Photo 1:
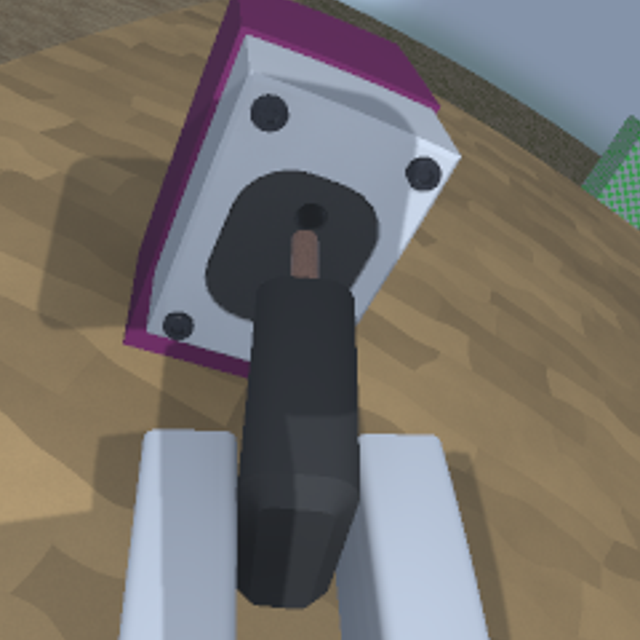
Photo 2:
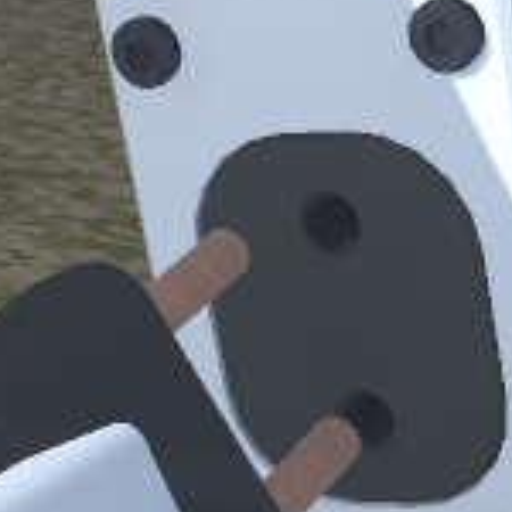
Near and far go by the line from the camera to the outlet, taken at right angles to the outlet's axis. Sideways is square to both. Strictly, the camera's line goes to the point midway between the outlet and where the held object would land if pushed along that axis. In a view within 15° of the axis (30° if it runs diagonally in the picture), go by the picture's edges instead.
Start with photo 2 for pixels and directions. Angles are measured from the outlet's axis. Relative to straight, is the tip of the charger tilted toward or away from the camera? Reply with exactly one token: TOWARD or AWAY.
TOWARD
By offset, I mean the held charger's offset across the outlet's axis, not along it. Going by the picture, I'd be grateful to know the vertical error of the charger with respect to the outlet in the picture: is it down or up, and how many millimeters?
Up, 2 mm
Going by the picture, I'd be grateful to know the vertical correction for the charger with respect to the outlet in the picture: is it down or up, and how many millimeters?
Down, 2 mm
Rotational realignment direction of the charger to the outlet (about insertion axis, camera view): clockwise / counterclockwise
clockwise
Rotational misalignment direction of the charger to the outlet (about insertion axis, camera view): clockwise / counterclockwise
counterclockwise
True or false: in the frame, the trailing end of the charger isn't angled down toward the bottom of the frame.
False
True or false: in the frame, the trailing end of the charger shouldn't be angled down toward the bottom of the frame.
True
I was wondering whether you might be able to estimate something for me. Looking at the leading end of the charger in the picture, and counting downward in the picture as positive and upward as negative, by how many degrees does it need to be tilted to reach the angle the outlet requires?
+4°
